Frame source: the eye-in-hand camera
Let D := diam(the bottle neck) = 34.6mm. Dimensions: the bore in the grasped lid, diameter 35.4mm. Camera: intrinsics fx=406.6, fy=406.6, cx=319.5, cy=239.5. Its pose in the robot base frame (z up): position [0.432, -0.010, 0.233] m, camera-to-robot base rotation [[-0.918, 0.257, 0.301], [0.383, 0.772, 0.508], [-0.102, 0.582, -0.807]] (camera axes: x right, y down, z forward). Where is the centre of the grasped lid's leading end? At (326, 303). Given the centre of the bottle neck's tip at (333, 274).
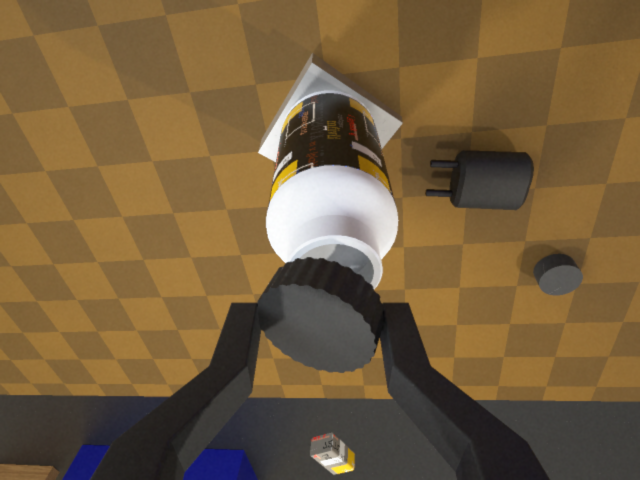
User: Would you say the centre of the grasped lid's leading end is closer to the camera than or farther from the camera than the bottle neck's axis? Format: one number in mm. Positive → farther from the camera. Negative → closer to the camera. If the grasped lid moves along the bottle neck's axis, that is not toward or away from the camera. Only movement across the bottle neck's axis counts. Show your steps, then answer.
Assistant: Leading end at (326, 303), bottle neck at (333, 274)
Gap along the axis ≈ 12.9 mm
Pushed straight on, it lands at (325, 276)
Its miss has a component of 1.5 px farther from the camera
Scale that way ≈ 2.01 px/mm
Offset = 1.5 / 2.01 = 0.7 mm
Answer: 0.7
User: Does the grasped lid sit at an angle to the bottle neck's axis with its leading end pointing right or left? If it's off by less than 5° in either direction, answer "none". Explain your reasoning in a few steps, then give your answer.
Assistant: Leading end at (326, 303)
10 mm back along its center line: (316, 326)
If it were straight, that would be at (326, 327)
The difference has a component of 10.6 px left
At about 3.19 px/mm, that's 10.6 / 3.19 = 3.3 mm
Its back end leans asin(3.3 / 10) = 19° that way, so its leading end points right
Answer: right
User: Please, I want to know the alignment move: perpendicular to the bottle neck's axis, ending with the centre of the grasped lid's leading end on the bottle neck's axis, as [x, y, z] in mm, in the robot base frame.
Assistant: [-2.9, 0.3, -0.2]
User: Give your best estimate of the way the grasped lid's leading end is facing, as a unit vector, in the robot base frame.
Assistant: [-0.24, 0.05, -0.97]
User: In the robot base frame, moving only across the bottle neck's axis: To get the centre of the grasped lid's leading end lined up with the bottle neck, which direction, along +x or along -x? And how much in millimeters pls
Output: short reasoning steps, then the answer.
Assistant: Move right ≈ 2.9 mm, along [-0.93, 0.35, -0.10]
Move farther from the camera ≈ -0.8 mm, along [0.36, 0.93, -0.07]
x: 2.9 × -0.93 + -0.8 × 0.36 = -3.0 mm
Answer: -x, 3.0 mm
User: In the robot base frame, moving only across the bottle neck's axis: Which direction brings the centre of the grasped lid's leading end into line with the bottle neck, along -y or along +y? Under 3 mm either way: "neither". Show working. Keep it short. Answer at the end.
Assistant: Move right ≈ 2.9 mm, along [-0.93, 0.35, -0.10]
Move farther from the camera ≈ -0.8 mm, along [0.36, 0.93, -0.07]
y: 2.9 × 0.35 + -0.8 × 0.93 = 0.3 mm
Answer: neither
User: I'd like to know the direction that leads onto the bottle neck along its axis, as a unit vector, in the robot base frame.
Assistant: [0.07, -0.10, -0.99]
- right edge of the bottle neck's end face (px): (380, 273)
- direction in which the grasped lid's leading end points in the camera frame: [0.33, -0.59, 0.74]
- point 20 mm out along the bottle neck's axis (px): (335, 318)
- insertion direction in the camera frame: [0.00, -0.64, 0.77]
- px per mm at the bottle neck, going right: 2.8
